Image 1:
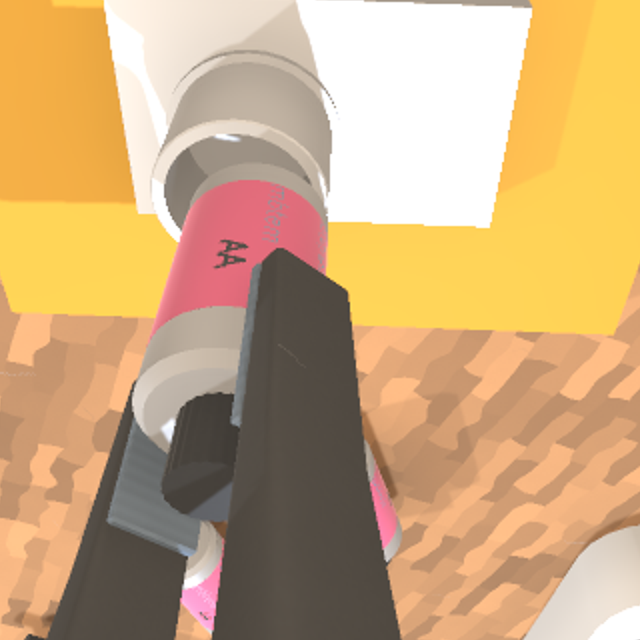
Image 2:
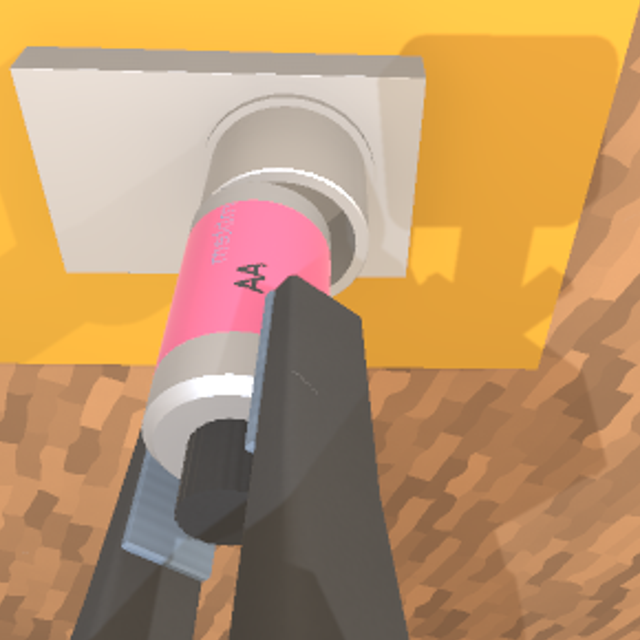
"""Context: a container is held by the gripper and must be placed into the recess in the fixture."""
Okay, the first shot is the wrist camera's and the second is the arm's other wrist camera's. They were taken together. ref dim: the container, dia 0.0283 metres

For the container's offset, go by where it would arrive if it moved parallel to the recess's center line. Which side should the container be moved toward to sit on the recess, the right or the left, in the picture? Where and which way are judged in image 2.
right
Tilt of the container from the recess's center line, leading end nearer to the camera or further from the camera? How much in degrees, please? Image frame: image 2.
0 deg
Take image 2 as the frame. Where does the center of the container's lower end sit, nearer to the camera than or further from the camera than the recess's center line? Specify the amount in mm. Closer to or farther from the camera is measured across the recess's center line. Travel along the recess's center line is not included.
nearer, 3 mm
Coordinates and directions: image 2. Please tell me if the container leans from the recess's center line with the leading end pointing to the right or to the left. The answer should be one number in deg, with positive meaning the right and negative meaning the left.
0
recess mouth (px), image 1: (239, 200)
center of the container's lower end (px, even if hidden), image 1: (259, 217)
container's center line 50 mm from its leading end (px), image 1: (227, 405)
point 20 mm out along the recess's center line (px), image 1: (226, 261)
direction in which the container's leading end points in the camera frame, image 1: [0.02, -0.62, 0.78]
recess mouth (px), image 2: (282, 244)
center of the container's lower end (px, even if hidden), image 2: (261, 235)
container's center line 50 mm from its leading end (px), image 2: (237, 429)
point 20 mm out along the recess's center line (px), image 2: (276, 308)
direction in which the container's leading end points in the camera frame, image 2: [-0.02, -0.65, 0.76]
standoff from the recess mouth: 1 mm
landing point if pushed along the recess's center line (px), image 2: (262, 232)
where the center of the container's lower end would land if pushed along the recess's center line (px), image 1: (260, 213)
